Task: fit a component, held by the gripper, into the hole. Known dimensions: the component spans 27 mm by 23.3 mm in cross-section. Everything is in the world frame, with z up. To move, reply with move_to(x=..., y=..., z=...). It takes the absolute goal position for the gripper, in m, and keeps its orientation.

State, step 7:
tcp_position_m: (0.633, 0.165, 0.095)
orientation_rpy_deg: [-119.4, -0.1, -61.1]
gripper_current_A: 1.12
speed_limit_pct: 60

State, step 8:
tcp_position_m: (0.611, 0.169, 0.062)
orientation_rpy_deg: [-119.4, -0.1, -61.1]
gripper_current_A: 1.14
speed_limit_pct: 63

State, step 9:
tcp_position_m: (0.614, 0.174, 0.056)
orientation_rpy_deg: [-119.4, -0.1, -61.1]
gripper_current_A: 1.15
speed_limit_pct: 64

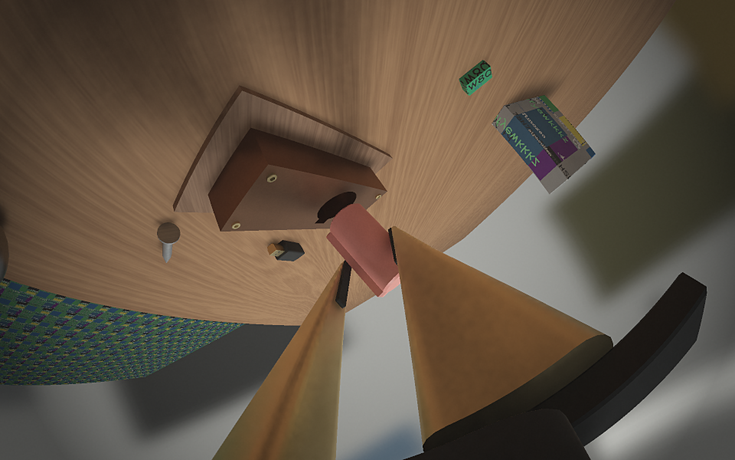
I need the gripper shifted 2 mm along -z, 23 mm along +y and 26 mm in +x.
move_to(x=0.640, y=0.197, z=0.054)
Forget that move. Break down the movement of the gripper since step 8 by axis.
(0.003, 0.005, -0.006)
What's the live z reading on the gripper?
0.056
